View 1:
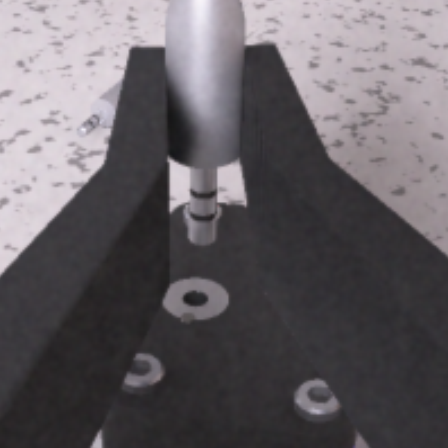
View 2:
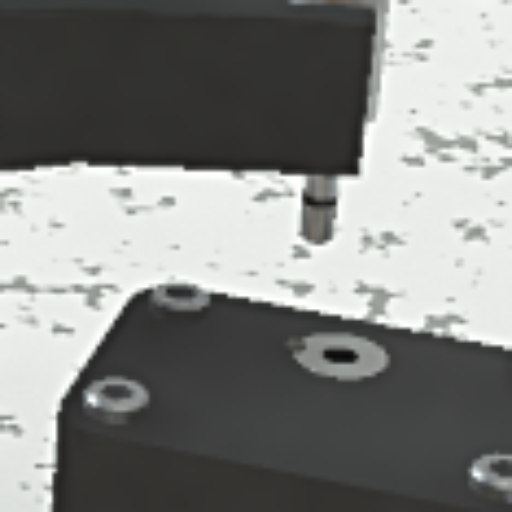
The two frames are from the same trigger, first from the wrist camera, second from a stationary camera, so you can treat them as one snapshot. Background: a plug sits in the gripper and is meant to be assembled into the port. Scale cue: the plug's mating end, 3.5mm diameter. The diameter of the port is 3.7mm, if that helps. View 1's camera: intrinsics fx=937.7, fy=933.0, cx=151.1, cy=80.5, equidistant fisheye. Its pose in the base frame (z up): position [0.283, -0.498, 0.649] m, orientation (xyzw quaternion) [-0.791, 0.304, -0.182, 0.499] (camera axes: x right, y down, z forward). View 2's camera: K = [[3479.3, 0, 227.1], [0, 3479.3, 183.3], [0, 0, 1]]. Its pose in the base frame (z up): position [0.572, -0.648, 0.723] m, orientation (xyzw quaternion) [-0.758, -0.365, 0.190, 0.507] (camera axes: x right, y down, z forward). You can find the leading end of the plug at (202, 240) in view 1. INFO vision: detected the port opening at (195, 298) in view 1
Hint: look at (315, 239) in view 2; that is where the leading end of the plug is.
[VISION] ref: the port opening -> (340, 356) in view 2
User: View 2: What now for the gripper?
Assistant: Move the plug 0.0037 m to the right and 0.0009 m further from the camera. Then slide it straight in.
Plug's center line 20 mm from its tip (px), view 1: (204, 106)
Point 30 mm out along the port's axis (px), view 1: (197, 114)
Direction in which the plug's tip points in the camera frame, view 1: [0.02, 0.90, 0.44]
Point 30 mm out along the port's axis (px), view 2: (370, 81)
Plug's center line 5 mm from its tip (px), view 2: (320, 193)
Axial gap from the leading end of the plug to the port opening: 0.0130 m
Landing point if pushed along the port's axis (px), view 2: (303, 356)
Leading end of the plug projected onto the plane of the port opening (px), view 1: (201, 315)
